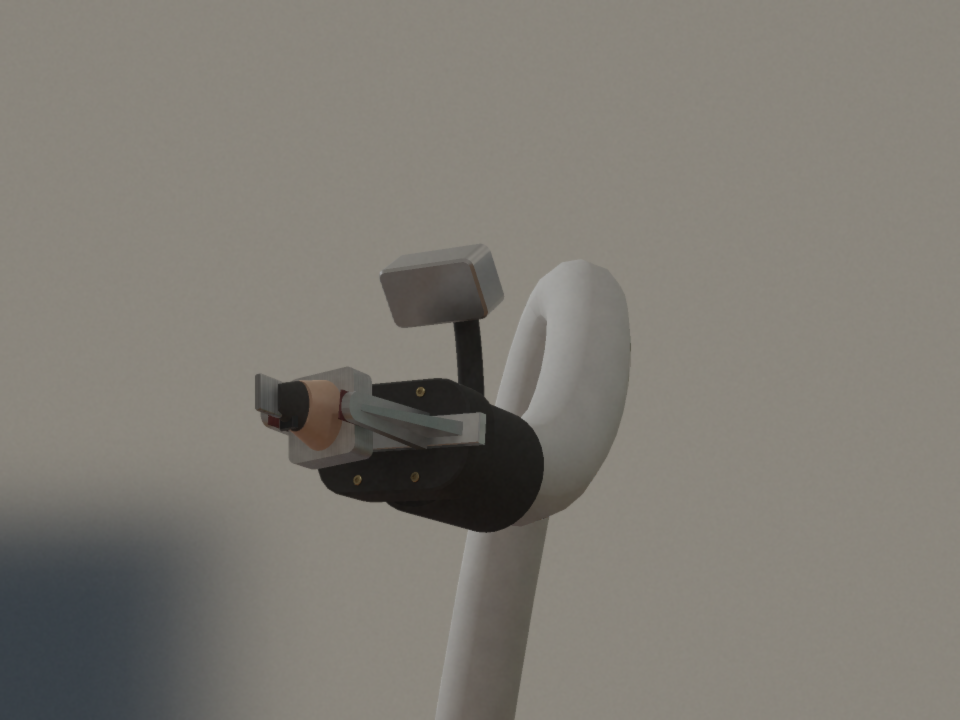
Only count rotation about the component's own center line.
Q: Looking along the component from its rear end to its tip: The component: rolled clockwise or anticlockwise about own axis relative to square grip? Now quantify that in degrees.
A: 7° clockwise
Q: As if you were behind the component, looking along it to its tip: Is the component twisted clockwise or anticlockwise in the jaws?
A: clockwise
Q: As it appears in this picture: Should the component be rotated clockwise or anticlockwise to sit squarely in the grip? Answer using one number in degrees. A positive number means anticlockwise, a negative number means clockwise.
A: -7
